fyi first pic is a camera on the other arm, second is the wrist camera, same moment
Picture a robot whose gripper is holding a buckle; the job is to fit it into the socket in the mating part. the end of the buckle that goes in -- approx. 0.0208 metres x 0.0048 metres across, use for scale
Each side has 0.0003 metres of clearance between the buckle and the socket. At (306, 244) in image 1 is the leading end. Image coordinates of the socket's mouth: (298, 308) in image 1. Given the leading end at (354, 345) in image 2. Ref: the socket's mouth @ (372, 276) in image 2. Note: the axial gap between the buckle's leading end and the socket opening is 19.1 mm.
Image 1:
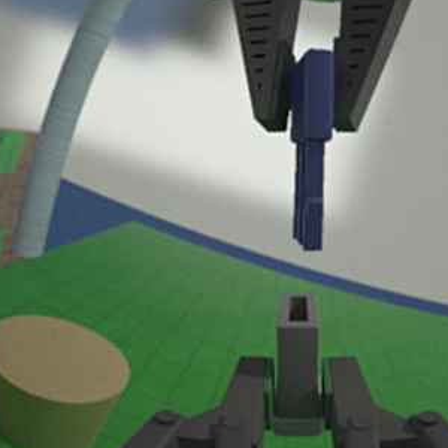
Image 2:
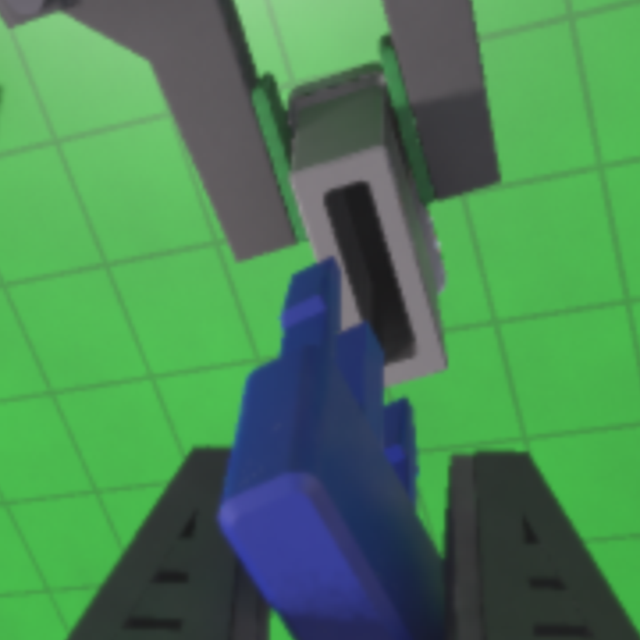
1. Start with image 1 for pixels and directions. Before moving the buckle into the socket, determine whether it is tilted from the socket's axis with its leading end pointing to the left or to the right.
Left

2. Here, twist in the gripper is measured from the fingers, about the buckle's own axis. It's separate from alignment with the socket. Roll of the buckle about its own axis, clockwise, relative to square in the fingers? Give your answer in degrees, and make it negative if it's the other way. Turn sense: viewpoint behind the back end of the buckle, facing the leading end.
-27

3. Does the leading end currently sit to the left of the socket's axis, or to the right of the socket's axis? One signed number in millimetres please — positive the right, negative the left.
2

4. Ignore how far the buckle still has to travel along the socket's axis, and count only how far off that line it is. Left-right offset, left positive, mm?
-2 mm

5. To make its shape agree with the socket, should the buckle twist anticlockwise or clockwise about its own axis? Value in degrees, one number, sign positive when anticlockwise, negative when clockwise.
-10

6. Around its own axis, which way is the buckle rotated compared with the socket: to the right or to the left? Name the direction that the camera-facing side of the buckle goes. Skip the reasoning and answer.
Right
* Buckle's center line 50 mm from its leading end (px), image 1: (311, 64)
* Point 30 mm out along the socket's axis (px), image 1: (298, 205)
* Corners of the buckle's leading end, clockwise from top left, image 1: (292, 238), (308, 237), (322, 251), (303, 251)
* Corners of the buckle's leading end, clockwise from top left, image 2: (289, 275), (333, 254), (415, 411), (373, 430)
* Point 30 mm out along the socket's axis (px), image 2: (377, 384)
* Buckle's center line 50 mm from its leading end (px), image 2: (341, 617)
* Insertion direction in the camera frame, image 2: [-0.01, -0.55, 0.83]
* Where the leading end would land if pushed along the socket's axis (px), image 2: (353, 281)
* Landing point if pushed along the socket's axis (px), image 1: (305, 308)

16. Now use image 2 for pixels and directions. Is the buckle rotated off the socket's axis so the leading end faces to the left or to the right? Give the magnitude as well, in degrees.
Right, 1 deg
